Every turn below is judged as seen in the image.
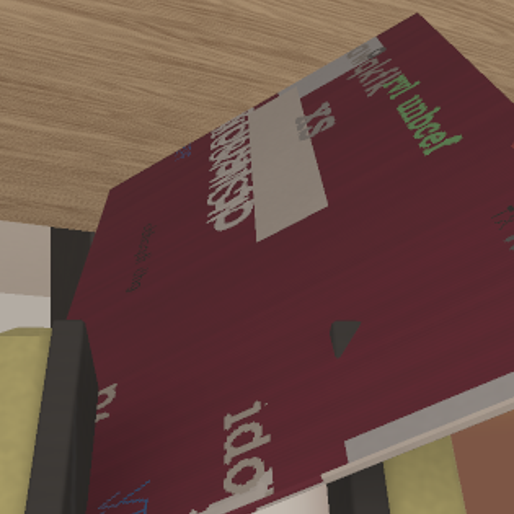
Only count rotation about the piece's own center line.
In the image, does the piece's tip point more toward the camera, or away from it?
Away

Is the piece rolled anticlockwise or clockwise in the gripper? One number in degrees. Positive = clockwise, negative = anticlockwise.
-30
